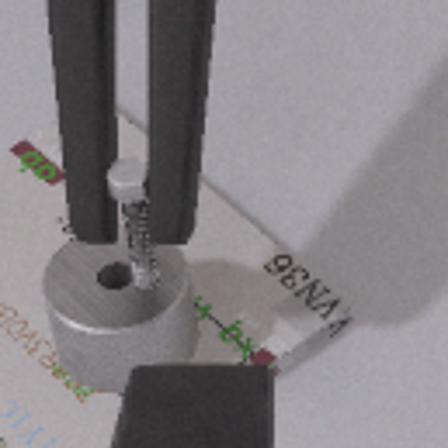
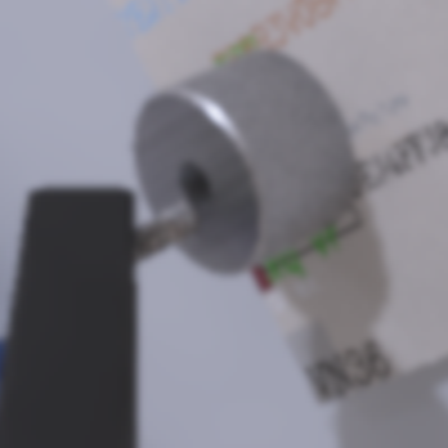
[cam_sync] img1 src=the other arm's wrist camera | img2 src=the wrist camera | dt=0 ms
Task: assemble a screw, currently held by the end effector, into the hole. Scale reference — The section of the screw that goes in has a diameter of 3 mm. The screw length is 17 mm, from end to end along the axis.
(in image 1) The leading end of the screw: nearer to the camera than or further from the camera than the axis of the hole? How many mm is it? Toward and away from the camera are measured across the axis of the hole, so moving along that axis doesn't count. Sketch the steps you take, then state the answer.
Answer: Image 1: tip at (147, 280), hole at (115, 276)
Image 2: tip at (187, 219), hole at (195, 184)
Let g be the gap along the axis, d the offset away from image 1's camera, and s the offset to the right in image 1
s ≈ 3.7 mm
In image 1 it looks -1.1 mm out along the axis: 0.69 g + 0.72 d - 0.01 s = -1.1
In image 2 it looks 2.0 mm out along the axis: 0.83 g - 0.5 d + 0.26 s = 2.0
Solving: g = 0.2 mm, d = -1.7 mm
So: nearer, 1.7 mm
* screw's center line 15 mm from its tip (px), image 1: (130, 185)
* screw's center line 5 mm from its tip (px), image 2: (146, 240)
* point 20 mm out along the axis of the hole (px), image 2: (14, 270)
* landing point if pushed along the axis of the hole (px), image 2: (189, 218)
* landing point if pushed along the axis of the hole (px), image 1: (147, 281)
